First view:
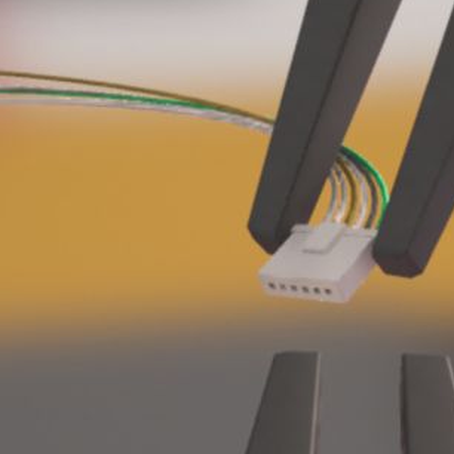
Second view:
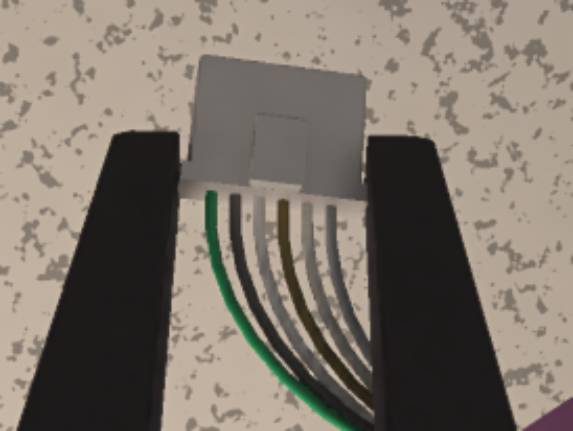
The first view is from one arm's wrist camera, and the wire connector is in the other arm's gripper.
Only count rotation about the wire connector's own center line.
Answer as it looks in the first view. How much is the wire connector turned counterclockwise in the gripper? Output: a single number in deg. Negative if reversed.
+8
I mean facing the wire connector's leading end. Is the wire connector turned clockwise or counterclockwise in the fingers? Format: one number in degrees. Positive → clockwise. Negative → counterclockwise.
-8
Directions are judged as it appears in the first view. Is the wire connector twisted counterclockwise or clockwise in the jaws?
counterclockwise
